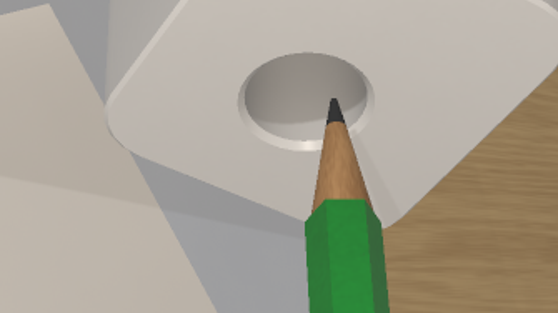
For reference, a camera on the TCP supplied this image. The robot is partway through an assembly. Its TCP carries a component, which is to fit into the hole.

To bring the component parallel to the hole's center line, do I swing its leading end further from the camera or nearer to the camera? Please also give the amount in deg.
3.3° nearer

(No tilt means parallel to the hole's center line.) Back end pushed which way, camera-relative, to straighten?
Away from the camera.

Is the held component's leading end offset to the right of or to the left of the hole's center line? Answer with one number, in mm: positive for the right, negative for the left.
2.8

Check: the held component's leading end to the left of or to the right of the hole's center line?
right

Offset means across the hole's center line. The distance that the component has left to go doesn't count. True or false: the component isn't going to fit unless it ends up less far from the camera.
False

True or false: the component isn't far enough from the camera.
True

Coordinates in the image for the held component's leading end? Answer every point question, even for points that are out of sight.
[333, 100]

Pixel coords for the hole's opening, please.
[306, 103]

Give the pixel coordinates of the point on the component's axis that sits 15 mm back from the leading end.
[341, 208]

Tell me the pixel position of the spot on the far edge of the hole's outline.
[308, 146]

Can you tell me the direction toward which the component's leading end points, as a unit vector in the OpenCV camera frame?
[-0.06, -0.81, 0.58]

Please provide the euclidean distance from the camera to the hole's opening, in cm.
16.7 cm

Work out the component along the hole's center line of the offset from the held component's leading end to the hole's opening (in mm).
1.4

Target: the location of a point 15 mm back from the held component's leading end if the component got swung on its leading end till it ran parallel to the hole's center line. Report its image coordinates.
[340, 214]

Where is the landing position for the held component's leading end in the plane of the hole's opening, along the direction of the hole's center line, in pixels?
[333, 90]
